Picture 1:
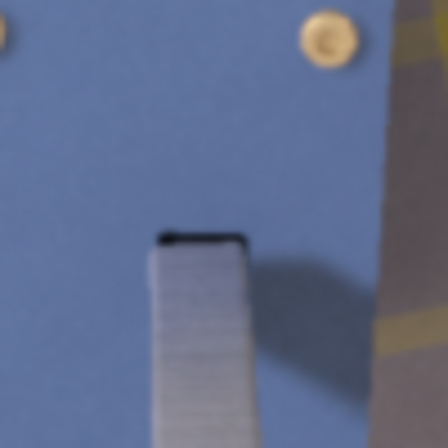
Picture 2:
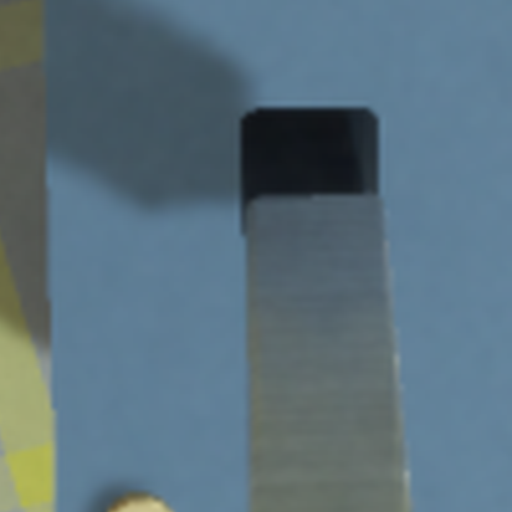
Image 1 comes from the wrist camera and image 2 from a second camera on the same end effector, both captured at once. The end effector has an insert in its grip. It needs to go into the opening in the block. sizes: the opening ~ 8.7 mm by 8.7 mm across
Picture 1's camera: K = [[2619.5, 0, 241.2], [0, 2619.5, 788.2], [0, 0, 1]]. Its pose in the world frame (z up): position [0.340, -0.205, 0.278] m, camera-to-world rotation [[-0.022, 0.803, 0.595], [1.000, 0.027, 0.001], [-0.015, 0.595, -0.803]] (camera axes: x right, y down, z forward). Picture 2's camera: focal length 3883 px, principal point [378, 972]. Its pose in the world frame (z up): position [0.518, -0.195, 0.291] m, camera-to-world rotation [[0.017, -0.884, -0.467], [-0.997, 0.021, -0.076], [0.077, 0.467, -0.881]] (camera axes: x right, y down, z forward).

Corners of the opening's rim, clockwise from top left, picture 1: [155, 231], [249, 233], [247, 318], [155, 316]
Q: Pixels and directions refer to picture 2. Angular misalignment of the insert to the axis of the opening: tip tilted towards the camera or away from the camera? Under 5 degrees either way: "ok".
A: ok
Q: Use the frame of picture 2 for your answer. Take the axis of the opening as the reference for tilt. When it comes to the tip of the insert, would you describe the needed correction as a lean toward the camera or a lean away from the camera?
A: Away
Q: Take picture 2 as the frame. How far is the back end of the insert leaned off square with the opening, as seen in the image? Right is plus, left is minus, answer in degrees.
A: -3°
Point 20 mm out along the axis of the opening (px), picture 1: [195, 374]
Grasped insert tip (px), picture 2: [317, 259]
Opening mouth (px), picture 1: [202, 275]
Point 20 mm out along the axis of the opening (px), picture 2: [330, 273]
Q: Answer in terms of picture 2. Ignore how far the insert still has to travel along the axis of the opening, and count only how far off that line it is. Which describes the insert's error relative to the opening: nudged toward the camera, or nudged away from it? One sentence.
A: It's nudged away from the camera.
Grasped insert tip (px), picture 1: [199, 287]
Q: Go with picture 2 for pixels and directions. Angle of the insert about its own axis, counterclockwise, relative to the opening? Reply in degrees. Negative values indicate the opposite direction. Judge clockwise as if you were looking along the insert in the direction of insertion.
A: +3
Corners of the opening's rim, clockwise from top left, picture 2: [240, 108], [379, 108], [377, 243], [240, 243]
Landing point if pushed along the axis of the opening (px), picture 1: [202, 248]
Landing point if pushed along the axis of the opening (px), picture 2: [309, 219]
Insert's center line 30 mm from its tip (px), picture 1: [206, 423]
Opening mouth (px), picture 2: [309, 176]
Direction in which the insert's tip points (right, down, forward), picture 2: [-0.03, -0.53, 0.85]
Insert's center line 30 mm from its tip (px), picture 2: [327, 464]
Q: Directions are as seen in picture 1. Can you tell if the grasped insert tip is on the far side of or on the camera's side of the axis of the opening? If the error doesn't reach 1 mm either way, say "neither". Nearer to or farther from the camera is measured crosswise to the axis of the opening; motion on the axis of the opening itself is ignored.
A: Camera's side
